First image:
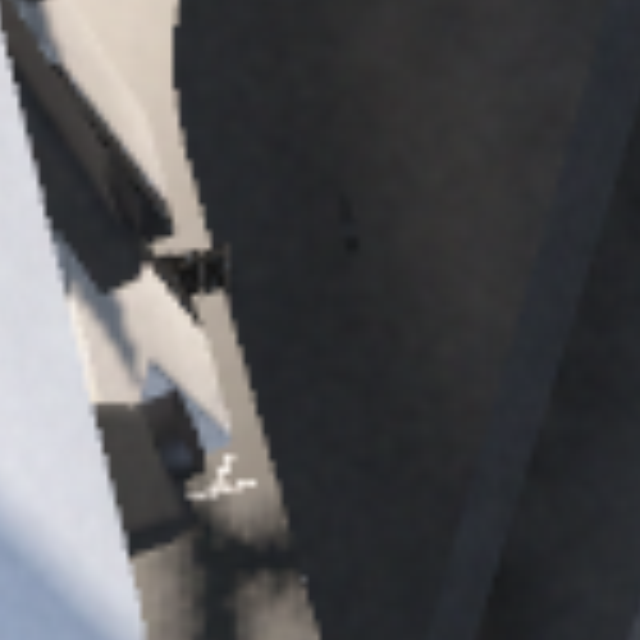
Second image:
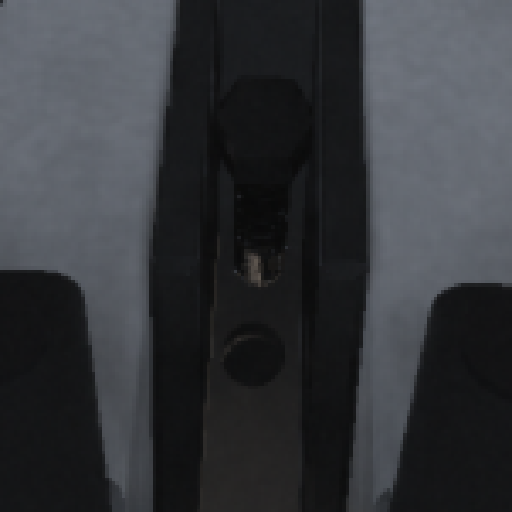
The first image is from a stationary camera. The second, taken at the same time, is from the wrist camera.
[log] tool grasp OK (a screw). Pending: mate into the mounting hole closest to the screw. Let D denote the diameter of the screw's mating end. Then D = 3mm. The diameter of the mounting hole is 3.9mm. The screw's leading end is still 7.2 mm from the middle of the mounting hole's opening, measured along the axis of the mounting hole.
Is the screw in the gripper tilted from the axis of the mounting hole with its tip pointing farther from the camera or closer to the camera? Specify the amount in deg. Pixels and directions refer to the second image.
closer, 1.7°
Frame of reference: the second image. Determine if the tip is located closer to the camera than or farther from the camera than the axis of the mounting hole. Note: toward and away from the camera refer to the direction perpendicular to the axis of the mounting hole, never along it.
farther
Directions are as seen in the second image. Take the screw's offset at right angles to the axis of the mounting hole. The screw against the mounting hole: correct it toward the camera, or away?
toward the camera
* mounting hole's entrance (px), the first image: x=348, y=225
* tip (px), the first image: x=229, y=267
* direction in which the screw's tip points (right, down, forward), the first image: [0.98, -0.14, 0.10]
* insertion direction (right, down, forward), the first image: [0.99, -0.12, 0.13]
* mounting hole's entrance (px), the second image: x=253, y=354
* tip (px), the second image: x=259, y=262
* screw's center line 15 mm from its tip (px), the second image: x=263, y=154
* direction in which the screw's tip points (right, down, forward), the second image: [-0.05, 0.57, 0.82]
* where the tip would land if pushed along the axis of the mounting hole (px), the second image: x=258, y=301
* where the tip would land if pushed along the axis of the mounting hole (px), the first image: x=341, y=251
